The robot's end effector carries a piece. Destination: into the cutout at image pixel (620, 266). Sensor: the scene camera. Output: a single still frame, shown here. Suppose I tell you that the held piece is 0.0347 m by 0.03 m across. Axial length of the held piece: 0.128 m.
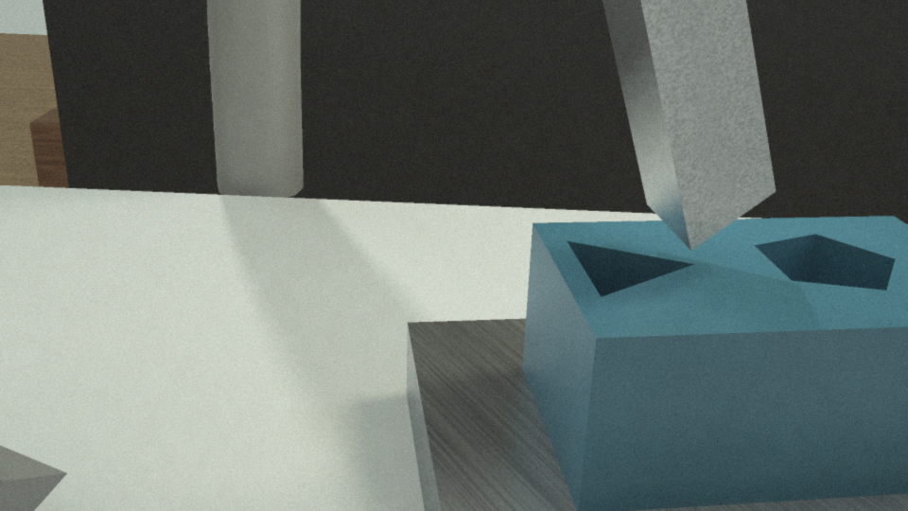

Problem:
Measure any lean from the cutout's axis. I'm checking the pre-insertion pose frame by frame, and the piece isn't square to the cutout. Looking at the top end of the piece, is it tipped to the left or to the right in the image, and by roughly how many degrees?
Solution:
To the left, about 17°

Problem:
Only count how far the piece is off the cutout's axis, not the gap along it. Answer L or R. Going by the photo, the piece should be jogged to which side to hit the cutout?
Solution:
L

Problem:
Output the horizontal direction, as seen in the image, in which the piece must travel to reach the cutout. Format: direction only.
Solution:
left

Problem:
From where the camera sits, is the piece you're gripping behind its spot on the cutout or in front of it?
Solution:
Behind

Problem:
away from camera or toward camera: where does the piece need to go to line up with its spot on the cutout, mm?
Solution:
toward camera, 7 mm

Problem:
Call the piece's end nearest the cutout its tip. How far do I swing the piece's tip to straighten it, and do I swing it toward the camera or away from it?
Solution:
6°, toward the camera

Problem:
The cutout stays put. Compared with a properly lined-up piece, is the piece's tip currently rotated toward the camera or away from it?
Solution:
The tip is rotated 6° away from the camera.
